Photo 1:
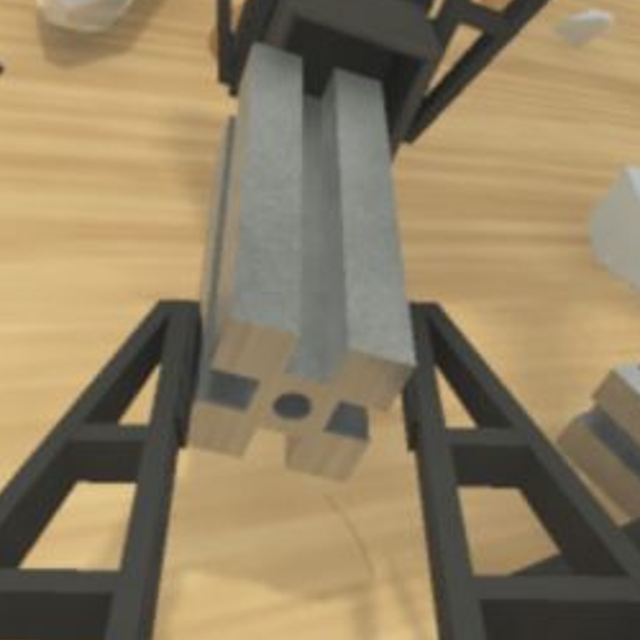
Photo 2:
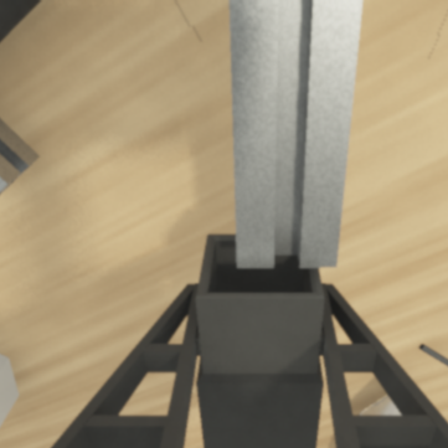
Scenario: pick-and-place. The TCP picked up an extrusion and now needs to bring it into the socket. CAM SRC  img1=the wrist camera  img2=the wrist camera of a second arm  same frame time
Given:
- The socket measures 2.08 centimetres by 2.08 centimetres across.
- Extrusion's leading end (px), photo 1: (296, 119)
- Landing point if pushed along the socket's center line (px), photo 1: (296, 114)
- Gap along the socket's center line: 2 mm
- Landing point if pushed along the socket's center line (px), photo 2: (283, 252)
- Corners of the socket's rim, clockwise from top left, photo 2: (215, 237), (305, 237), (313, 290), (206, 290)

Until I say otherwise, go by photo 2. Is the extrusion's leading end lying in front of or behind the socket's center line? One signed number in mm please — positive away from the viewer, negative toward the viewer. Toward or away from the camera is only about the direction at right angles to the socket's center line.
4
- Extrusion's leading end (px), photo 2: (284, 245)

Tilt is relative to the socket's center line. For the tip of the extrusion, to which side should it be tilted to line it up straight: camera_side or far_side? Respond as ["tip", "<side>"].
["tip", "far_side"]

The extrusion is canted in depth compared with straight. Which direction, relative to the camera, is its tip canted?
Toward the camera
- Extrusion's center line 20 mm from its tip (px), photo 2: (286, 153)

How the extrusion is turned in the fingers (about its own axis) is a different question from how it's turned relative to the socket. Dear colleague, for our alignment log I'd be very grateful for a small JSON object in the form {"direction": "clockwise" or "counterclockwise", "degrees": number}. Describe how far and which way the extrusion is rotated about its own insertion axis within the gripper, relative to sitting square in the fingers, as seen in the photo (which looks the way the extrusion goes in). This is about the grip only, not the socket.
{"direction": "clockwise", "degrees": 18.9}

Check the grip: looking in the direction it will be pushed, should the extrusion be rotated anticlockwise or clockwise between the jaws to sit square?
It should be rotated anticlockwise between the jaws.
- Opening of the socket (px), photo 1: (335, 103)
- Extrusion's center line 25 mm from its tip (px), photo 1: (295, 211)
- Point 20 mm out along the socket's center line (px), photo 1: (343, 163)
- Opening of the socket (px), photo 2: (260, 262)
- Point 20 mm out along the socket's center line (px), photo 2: (260, 172)
